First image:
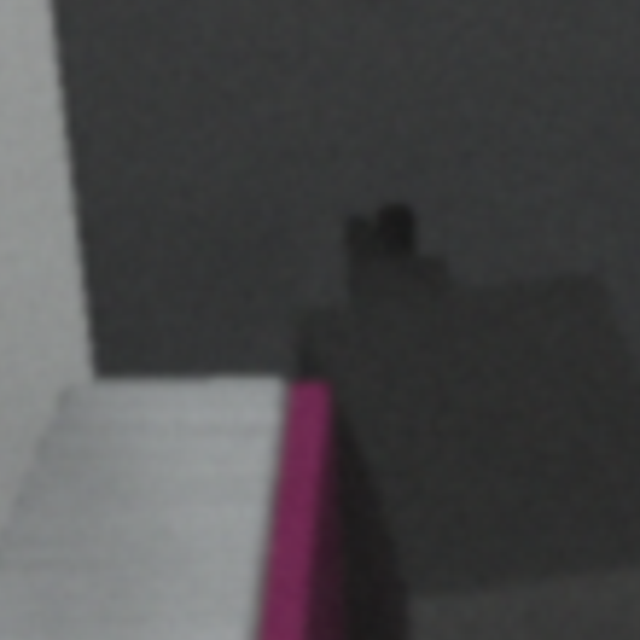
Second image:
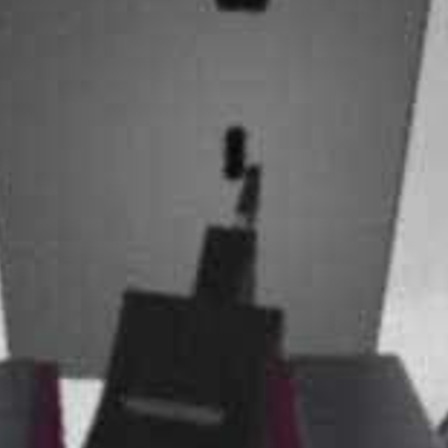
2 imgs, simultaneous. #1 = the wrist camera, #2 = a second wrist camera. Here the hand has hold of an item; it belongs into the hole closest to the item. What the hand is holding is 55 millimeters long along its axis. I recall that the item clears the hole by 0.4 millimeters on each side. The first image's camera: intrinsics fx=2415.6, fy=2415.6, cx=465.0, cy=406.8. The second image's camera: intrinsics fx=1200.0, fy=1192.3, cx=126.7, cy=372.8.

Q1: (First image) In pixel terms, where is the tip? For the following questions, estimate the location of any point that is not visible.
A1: (358, 263)

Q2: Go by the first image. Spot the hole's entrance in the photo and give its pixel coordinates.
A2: (395, 255)

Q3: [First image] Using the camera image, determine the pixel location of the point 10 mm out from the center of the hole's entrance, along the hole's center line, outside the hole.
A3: (403, 341)

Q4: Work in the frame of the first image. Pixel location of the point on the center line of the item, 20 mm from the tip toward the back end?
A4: (427, 403)

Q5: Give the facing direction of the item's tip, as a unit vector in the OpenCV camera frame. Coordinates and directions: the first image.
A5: [-0.21, -0.40, 0.89]

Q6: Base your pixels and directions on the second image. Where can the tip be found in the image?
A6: (254, 184)

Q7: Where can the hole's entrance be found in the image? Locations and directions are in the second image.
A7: (234, 154)

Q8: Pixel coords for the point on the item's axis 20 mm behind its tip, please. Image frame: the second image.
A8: (218, 313)

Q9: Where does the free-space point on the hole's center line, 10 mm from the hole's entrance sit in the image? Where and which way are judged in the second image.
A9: (231, 203)

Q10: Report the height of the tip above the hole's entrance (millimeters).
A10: 3.6

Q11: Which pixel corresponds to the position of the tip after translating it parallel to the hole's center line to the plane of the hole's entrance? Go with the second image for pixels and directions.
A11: (254, 167)

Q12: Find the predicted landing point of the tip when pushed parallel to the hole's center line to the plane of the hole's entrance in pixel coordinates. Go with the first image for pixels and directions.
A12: (356, 233)

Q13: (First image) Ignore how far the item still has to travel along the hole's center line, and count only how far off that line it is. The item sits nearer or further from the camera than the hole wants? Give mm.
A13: Nearer, 1.6 mm.

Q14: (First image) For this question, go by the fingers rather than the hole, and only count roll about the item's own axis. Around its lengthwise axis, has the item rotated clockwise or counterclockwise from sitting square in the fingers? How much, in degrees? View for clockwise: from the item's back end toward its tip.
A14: 1° counterclockwise

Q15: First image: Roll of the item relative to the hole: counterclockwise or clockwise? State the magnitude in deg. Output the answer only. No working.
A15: 1° counterclockwise

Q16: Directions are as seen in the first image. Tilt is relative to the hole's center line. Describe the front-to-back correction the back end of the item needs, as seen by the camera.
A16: Leaning away from the camera

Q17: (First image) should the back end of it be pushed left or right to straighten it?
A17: left

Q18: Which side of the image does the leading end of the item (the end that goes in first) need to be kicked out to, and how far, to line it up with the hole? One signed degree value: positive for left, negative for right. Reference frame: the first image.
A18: -9°
